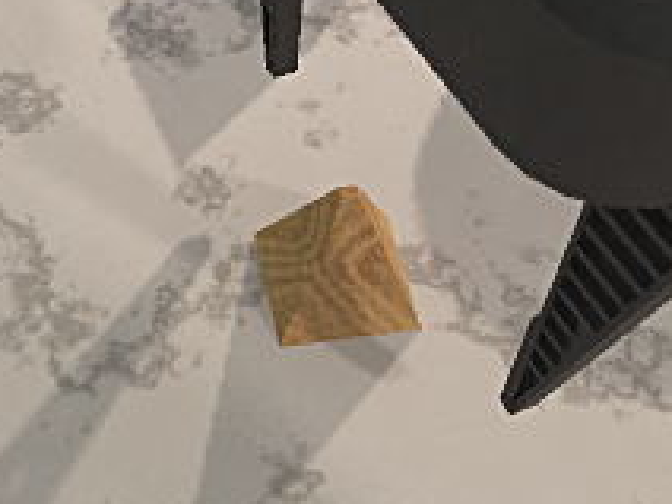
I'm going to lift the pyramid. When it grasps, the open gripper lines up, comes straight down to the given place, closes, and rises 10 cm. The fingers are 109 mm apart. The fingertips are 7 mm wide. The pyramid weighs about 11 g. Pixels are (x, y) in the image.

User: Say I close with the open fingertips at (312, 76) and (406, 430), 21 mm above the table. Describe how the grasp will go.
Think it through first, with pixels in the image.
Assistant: Way in: clear.
The fingers overlap it by 13 mm from their tips.
Width at the pads: 15 mm
Once gripped, the pads press on it about 25° from head-on.
Weight: about 11 g
Center of mass: (339, 257), 2 mm horizontally from the middle of where it's gripped
The pads can hold that.
Answer: It's held firmly, and lifts cleanly.
